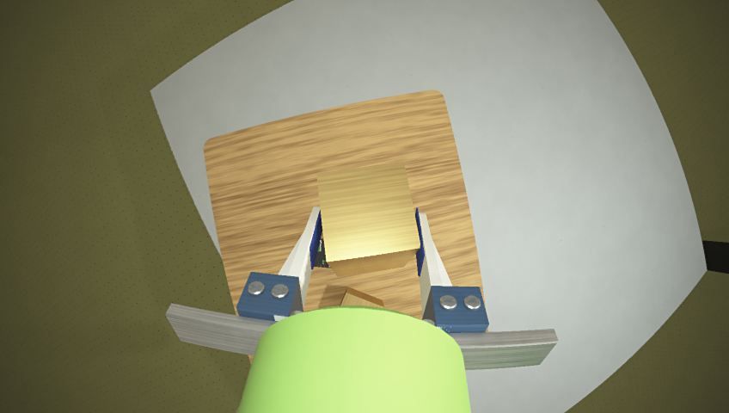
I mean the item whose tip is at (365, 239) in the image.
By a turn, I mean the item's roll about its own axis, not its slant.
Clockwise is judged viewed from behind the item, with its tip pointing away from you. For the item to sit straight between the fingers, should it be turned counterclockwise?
No
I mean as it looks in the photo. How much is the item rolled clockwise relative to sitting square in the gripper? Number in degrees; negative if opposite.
-12.2
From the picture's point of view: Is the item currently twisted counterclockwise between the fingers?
Yes
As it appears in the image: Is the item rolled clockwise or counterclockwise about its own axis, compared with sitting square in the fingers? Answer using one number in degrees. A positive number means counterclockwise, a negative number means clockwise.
12.2
